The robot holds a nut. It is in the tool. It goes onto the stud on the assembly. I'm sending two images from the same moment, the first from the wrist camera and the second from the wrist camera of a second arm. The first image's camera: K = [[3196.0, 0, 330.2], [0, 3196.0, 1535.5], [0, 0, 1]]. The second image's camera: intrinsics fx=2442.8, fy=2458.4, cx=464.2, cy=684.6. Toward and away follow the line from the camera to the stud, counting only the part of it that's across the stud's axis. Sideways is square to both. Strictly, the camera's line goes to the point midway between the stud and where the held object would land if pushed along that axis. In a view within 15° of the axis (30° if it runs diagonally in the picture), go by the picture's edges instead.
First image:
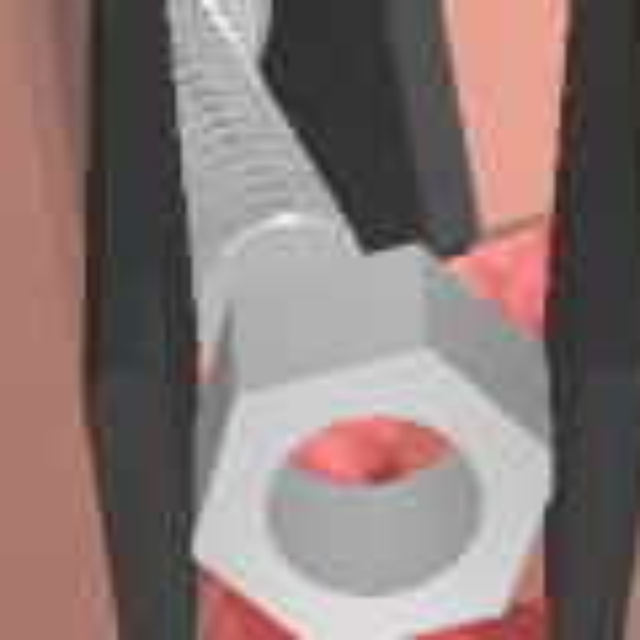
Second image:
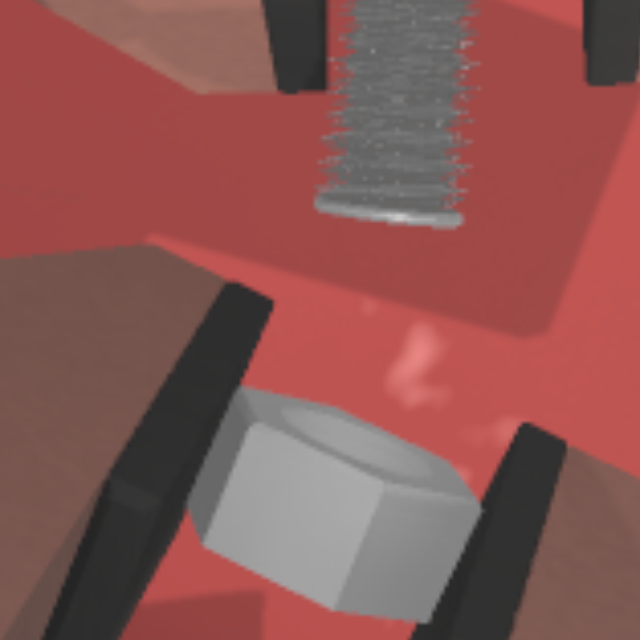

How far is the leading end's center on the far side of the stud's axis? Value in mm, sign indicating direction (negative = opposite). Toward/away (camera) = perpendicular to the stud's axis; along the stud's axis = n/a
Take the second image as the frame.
-2

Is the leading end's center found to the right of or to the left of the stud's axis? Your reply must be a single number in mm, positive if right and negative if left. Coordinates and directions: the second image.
0

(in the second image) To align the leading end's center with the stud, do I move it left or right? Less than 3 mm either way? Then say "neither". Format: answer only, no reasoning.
neither

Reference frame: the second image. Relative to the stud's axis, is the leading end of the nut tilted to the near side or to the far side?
near side

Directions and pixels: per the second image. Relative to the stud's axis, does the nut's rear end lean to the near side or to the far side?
far side

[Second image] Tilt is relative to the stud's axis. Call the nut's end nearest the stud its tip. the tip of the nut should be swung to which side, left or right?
left
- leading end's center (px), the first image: (365, 398)
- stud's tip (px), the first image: (284, 302)
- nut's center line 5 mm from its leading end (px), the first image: (374, 507)
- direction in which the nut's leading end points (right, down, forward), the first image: [-0.04, -0.83, 0.56]
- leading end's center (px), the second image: (357, 442)
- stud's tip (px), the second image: (388, 217)
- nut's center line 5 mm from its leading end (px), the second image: (309, 560)
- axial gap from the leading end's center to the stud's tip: 8 mm
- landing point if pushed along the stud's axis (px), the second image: (381, 220)
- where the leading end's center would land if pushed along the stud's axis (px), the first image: (278, 245)

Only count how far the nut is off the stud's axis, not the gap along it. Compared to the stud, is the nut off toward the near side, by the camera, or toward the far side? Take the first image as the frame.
Toward the near side, 2 mm.

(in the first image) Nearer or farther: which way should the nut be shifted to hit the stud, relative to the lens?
Farther
